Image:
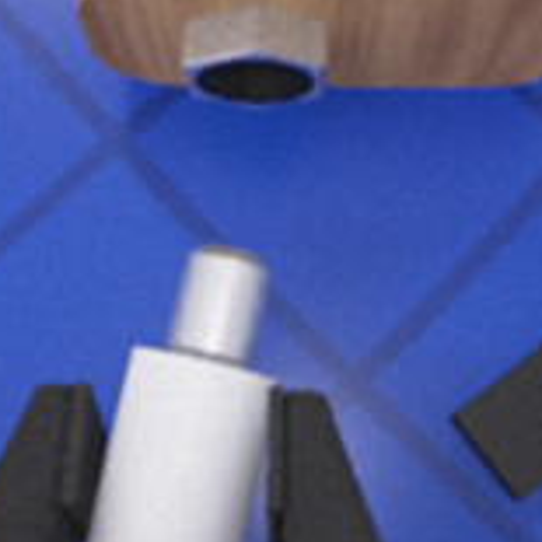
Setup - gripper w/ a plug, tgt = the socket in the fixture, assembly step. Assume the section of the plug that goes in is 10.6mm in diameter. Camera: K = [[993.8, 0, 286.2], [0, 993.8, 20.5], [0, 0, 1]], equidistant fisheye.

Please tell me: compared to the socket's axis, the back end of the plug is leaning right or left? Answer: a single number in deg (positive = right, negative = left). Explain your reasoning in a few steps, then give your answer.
Tip at (233, 254)
30 mm back along its center line: (175, 497)
If it were straight, that would be at (228, 505)
The difference has a component of 53.3 px left
At about 8.75 px/mm, that's 53.3 / 8.75 = 6.1 mm
Its back end leans asin(6.1 / 30) = 12° that way, so its tip points right
=> -12
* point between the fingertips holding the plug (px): (183, 411)
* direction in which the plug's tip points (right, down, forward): [0.21, -0.89, 0.41]
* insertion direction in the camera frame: [0.01, -0.91, 0.43]
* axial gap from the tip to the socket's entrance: 23.2 mm
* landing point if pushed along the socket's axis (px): (238, 75)
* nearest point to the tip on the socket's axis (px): (251, 258)
